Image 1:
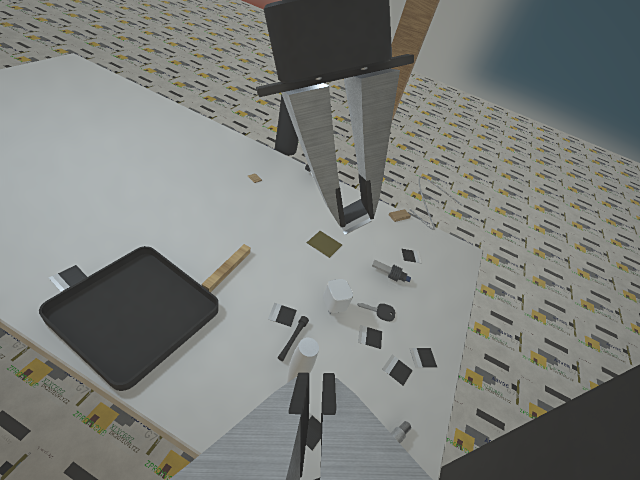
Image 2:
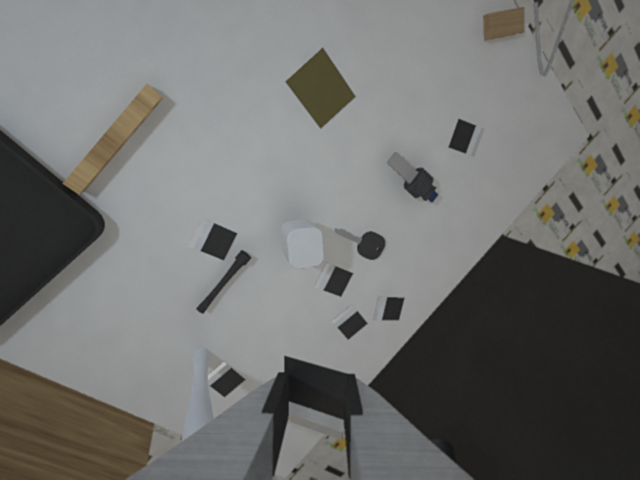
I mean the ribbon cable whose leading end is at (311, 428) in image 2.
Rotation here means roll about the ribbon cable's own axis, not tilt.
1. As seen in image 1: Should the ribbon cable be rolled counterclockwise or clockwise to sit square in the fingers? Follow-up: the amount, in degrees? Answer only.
21 deg clockwise
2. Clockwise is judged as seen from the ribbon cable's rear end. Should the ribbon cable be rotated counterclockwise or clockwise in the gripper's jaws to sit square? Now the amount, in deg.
21 deg counterclockwise
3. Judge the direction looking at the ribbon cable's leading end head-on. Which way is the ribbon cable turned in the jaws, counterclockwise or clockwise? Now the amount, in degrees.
21 deg counterclockwise
